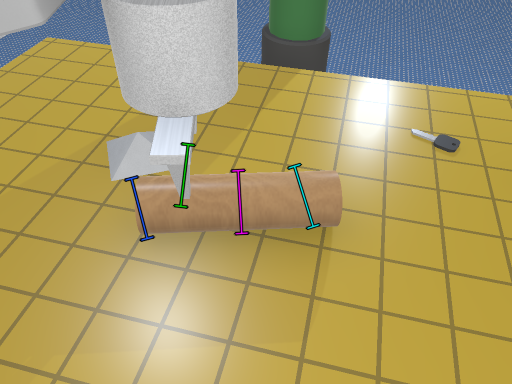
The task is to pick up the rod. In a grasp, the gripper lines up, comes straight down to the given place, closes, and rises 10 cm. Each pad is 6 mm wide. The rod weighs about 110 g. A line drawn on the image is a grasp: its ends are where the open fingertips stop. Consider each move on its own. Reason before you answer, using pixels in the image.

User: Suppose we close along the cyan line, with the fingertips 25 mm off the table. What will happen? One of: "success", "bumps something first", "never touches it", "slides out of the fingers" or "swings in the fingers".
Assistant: Open fingertips: (294, 166) and (313, 226)
Way in: clear.
The fingers overlap it by 17 mm from their tips.
Width at the pads: 40 mm
Once gripped, the pads press on it about 15° from head-on.
Weight: about 110 g
Center of mass: (239, 201), 47 mm horizontally from the middle of where it's gripped
The pads can hold that.
Answer: success

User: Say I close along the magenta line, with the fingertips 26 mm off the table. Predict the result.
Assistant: Open fingertips: (238, 170) and (241, 233)
Way in: clear.
The fingers overlap it by 16 mm from their tips.
Width at the pads: 39 mm
Once gripped, the pads press on it about 15° from head-on.
Weight: about 110 g
Center of mass: (239, 201), 2 mm horizontally from the middle of where it's gripped
The pads can hold that.
Answer: It's held firmly, and lifts cleanly.
